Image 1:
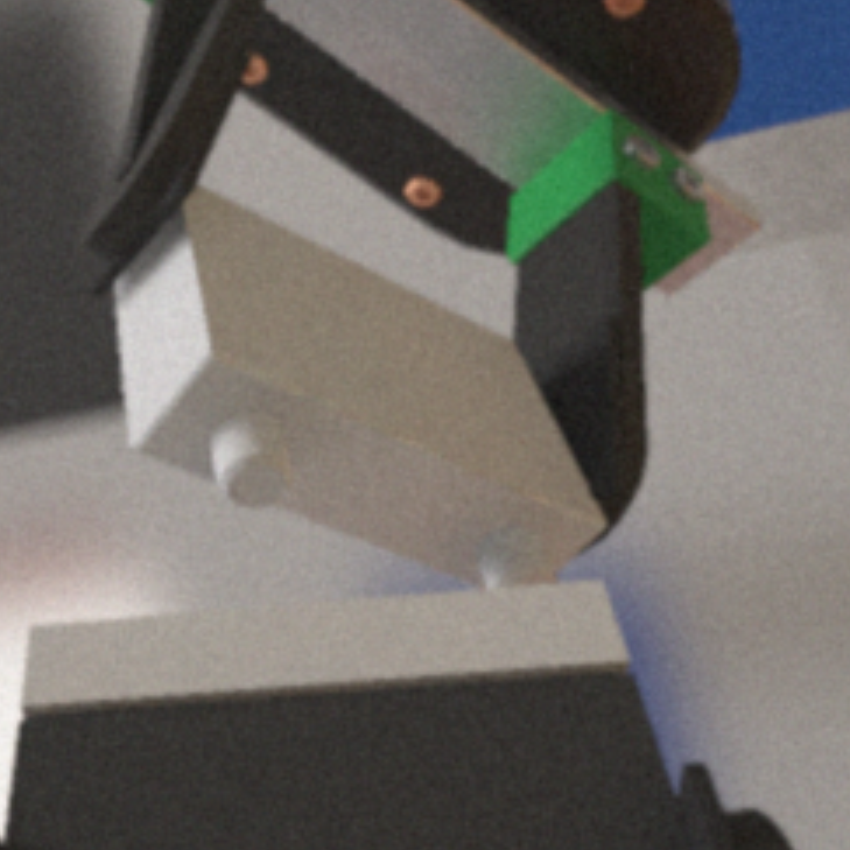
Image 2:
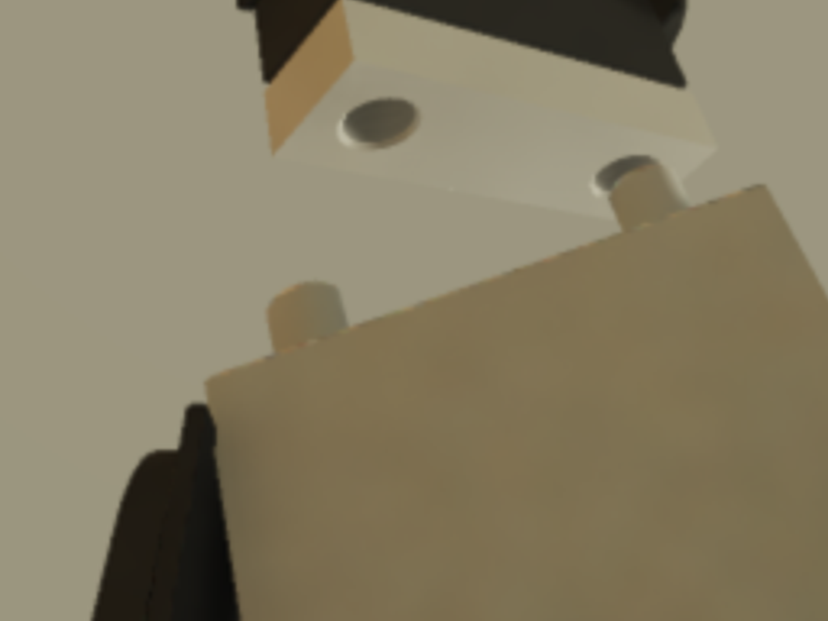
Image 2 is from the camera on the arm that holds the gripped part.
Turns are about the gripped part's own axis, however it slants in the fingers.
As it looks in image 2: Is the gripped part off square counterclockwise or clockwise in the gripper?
clockwise
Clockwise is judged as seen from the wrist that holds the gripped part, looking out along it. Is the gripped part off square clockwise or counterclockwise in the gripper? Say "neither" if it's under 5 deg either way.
neither
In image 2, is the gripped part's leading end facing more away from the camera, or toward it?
away
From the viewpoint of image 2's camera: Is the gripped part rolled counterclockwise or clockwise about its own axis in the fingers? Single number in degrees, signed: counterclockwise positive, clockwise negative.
-2
